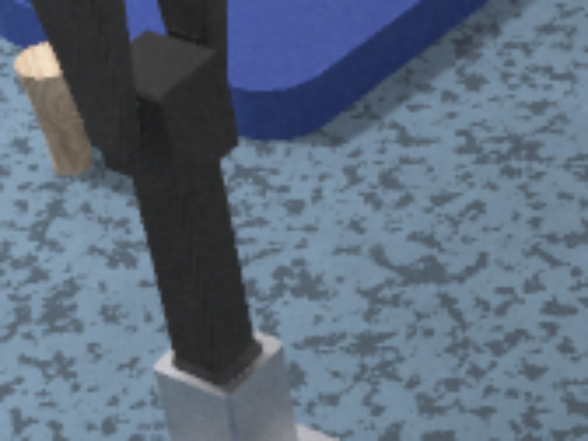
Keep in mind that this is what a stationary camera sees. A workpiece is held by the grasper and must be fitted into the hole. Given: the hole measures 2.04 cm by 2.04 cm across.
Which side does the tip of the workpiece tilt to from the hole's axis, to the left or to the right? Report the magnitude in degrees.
Right, 1 deg

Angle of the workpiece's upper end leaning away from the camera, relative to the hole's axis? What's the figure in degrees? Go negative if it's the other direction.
0

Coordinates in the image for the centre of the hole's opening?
(218, 354)

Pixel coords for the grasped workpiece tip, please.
(214, 349)

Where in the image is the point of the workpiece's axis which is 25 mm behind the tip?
(200, 281)

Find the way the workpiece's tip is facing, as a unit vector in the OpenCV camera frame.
[0.06, 0.72, 0.69]

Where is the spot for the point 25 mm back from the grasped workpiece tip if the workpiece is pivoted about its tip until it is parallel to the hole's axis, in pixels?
(201, 281)

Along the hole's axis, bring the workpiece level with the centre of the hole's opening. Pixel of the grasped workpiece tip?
(216, 357)
